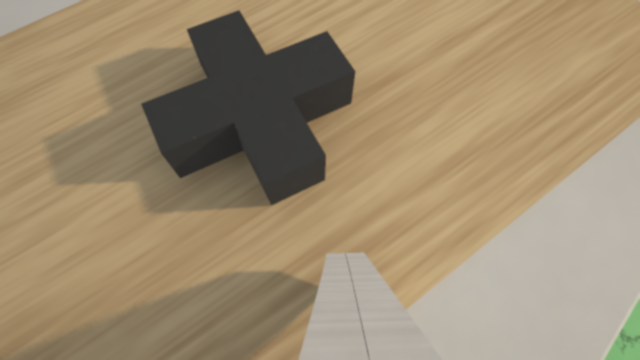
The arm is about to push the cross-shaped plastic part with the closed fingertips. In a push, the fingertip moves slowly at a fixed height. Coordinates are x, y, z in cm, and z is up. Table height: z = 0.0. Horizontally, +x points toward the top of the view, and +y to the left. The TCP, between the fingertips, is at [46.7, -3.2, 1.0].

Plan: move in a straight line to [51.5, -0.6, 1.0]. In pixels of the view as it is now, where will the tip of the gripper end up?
[274, 143]

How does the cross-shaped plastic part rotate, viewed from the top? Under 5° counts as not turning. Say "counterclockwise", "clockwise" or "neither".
neither
